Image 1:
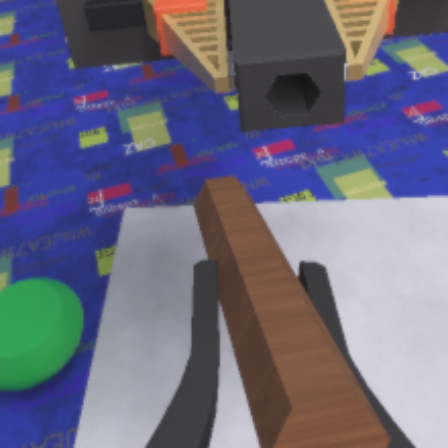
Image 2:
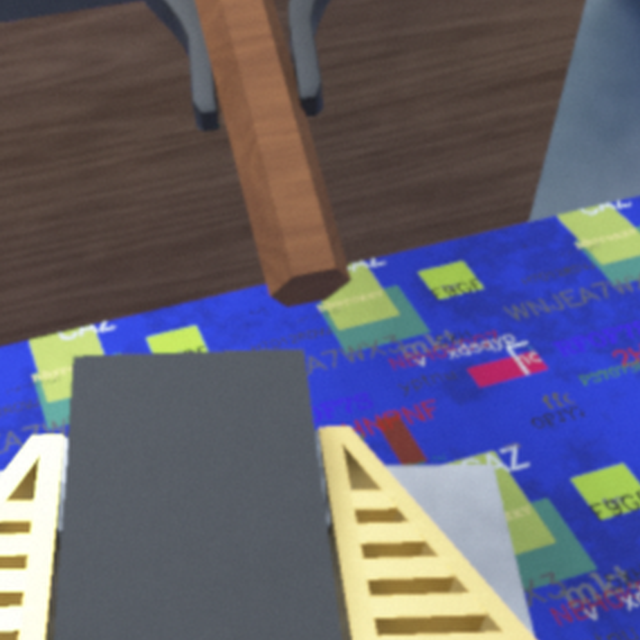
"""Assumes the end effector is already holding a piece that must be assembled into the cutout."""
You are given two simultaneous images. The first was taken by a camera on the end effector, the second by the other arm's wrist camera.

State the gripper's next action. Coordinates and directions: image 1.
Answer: Tilt the piece's rear end 11 deg to the left and 21 deg away from the viewer, pivoting on its tip. Shift the piece 19.8 mm to the right and 6.2 mm toward the viewer. Then push it straight in.
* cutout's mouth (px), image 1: [293, 95]
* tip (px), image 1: [222, 201]
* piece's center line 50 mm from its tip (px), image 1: [281, 341]
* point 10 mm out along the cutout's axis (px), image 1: [298, 117]
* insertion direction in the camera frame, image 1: [0.01, -0.52, 0.85]
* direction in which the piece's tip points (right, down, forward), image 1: [-0.12, -0.15, 0.98]
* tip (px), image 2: [310, 288]
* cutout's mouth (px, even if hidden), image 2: [186, 408]
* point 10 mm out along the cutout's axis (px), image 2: [185, 352]
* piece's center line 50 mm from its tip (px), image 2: [239, 21]
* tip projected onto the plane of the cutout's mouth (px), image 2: [331, 436]
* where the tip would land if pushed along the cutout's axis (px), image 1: [220, 123]
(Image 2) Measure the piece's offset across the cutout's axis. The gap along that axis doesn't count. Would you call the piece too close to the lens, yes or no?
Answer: No
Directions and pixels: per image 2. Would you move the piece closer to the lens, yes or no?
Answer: Yes
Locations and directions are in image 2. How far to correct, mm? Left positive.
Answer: 18.9 mm
